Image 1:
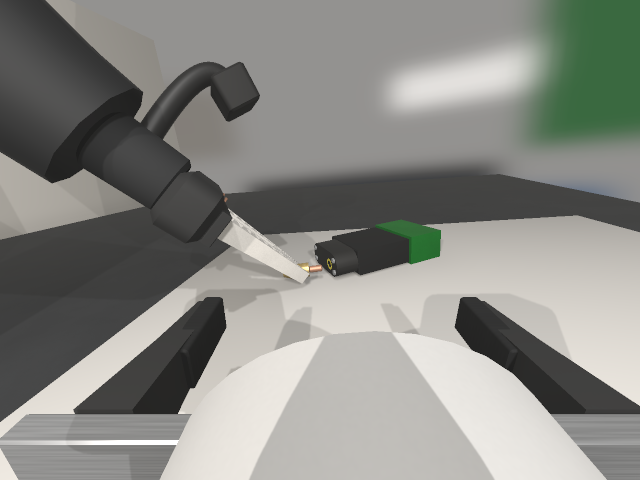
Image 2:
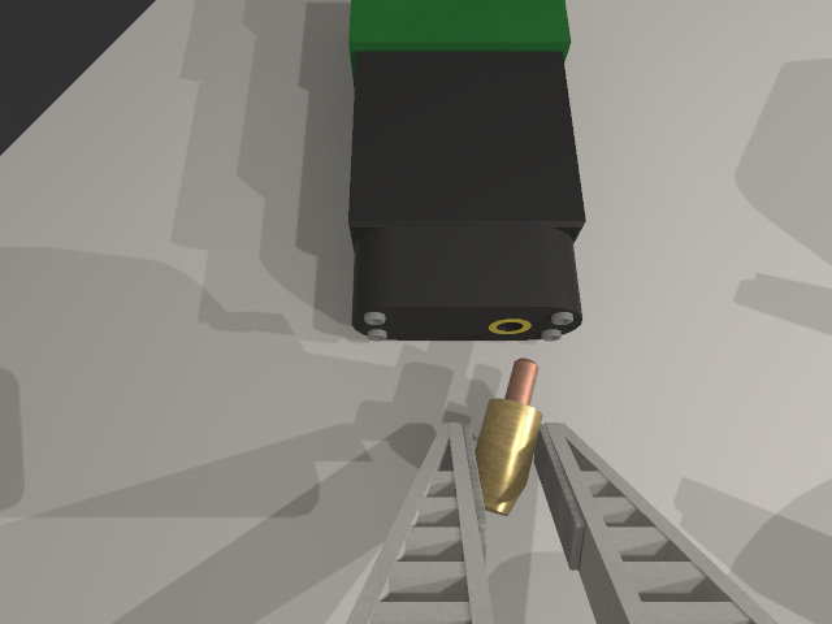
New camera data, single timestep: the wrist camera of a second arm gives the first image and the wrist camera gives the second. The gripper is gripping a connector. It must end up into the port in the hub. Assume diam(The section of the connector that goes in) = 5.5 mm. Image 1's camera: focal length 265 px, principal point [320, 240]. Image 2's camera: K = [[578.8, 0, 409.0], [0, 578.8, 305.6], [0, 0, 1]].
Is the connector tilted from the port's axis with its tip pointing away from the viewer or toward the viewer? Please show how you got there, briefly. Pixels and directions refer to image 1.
If it were straight, the connector would be seen about 72° from end-on
It's seen about 88° from end-on
Its rear end leans 88 - 72 = 16° away from the viewer, so its tip points toward the viewer
Final answer: toward
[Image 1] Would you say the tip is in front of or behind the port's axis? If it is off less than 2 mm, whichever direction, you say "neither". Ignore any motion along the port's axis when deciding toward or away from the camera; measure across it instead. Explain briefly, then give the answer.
Image 1: tip at [322, 267], port at [329, 264]
Image 2: tip at [527, 361], port at [509, 326]
Let g be the gap along the axis, d the offset away from image 1's camera, and s the offset downward in image 1
s ≈ 1.6 mm
In image 1 it looks 6.7 mm out along the axis: 0.94 g + 0.34 d = 6.7
In image 2 it looks 3.3 mm across the axis (right is positive): -0.97 d + 0.24 s = 3.3
Solving: g = 8.2 mm, d = -3.0 mm
Final answer: in front
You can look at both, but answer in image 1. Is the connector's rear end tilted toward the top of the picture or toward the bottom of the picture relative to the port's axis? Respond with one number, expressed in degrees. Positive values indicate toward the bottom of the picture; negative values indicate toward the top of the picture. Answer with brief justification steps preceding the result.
Tip at [322, 267]
10 mm back along its center line: [310, 269]
If it were straight, that would be at [310, 270]
The difference has a component of 1.4 px toward the top of the picture
At about 1.21 px/mm, that's 1.4 / 1.21 = 1.2 mm
Its rear end leans asin(1.2 / 10) = 7° that way, so its tip points toward the bottom of the picture
Final answer: -7
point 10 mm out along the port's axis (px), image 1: [318, 266]
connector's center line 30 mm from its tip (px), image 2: [492, 497]
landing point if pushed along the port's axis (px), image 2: [524, 327]
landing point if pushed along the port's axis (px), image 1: [331, 265]
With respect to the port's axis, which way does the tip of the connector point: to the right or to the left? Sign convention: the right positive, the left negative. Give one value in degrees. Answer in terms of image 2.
18
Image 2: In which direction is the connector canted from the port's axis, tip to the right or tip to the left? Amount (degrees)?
right, 18°
